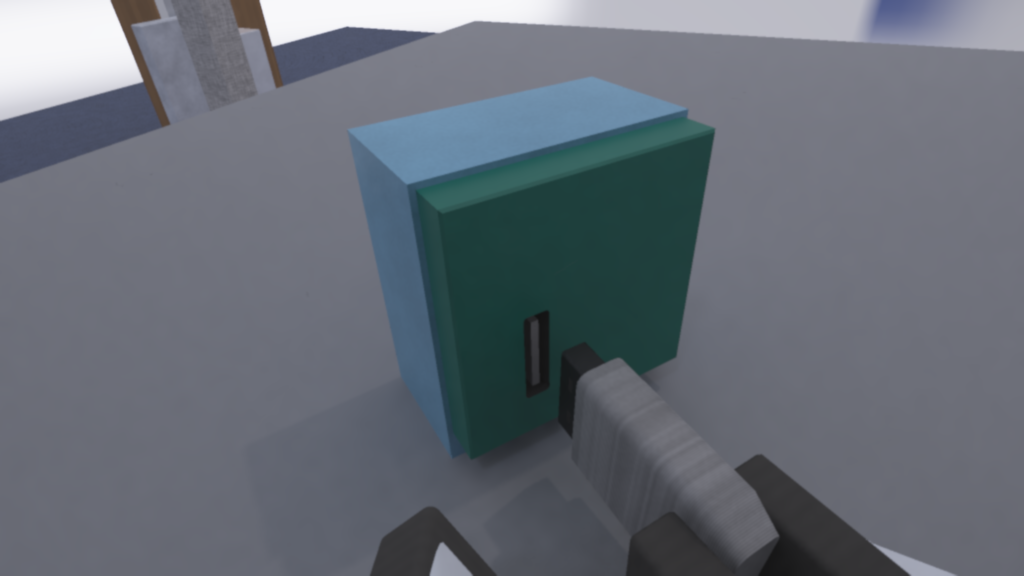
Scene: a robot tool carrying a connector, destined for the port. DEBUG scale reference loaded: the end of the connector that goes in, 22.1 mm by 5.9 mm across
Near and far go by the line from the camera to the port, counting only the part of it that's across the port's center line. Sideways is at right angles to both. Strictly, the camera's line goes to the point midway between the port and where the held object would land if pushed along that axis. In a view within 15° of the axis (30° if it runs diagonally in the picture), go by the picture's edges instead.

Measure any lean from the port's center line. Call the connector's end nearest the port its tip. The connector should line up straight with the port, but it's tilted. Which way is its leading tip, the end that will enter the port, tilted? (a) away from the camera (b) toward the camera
b
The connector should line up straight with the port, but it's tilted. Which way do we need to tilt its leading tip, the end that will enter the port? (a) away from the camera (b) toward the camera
a
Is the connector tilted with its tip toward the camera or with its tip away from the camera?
It's tilted 3° with its tip toward the camera.
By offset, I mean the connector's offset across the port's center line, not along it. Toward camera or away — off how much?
5.6 mm away from the camera.
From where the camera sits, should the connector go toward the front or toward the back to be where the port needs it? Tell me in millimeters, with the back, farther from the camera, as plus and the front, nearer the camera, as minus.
-5.6 mm
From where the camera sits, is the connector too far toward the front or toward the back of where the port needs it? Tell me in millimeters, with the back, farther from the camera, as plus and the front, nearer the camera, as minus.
+5.6 mm
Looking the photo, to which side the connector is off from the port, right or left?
Right
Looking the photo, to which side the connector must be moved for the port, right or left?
Left
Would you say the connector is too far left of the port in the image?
No
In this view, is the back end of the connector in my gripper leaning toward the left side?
Yes
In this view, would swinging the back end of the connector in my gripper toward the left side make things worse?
Yes
